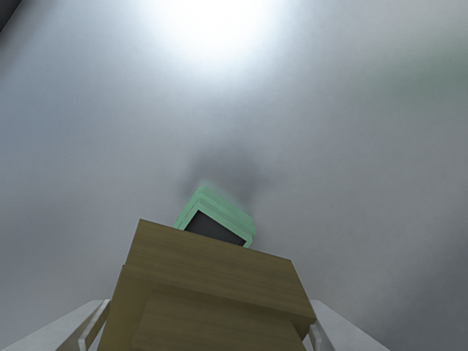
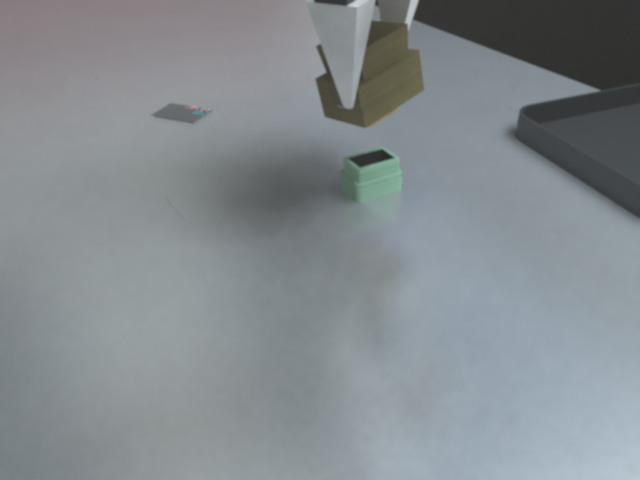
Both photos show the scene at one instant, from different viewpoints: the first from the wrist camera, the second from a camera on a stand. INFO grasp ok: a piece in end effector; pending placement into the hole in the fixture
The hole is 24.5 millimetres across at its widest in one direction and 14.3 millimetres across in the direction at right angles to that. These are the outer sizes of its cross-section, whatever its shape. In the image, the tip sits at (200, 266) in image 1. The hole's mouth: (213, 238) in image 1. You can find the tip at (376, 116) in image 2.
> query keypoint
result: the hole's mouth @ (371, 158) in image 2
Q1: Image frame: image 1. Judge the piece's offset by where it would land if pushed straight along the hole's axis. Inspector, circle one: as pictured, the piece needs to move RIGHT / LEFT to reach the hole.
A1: Right
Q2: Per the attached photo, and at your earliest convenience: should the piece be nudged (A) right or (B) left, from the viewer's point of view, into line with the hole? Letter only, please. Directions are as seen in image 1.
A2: A
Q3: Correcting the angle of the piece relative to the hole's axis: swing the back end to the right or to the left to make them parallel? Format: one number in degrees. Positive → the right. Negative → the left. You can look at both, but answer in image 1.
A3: -8
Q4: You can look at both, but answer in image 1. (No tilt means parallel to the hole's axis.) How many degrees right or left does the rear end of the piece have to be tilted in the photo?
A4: 8° left.
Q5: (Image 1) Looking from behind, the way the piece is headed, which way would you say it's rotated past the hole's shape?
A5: Counterclockwise.
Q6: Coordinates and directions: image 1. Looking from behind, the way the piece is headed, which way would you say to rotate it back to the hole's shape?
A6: Clockwise.
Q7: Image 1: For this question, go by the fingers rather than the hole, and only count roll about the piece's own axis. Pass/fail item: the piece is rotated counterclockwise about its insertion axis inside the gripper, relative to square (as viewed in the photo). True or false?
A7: False
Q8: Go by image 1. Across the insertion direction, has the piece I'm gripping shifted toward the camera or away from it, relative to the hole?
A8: It has shifted toward the camera.
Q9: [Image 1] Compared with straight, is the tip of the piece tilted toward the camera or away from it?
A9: The tip is tilted 8° toward the camera.
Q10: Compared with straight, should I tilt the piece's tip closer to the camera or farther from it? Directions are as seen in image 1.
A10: Farther from the camera.
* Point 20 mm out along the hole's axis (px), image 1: (209, 261)
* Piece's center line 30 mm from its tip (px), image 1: (203, 344)
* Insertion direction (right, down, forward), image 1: [0.01, -0.24, 0.97]
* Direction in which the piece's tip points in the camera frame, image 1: [-0.11, -0.40, 0.91]
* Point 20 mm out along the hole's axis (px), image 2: (372, 126)
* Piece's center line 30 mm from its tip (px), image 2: (367, 65)
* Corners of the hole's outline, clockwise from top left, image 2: (347, 158), (382, 148), (395, 157), (360, 168)
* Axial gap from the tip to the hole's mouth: 25.7 mm
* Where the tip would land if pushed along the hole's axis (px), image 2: (375, 156)
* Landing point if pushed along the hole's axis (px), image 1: (207, 235)
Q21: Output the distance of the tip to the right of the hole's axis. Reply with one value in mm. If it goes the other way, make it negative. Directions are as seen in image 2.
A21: 2.3
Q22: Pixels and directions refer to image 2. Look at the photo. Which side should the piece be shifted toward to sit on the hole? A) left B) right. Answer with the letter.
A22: A
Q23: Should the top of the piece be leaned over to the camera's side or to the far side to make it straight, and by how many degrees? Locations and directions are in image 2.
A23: To the far side, 3 degrees.
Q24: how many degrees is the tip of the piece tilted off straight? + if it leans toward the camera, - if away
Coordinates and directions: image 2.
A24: -3°
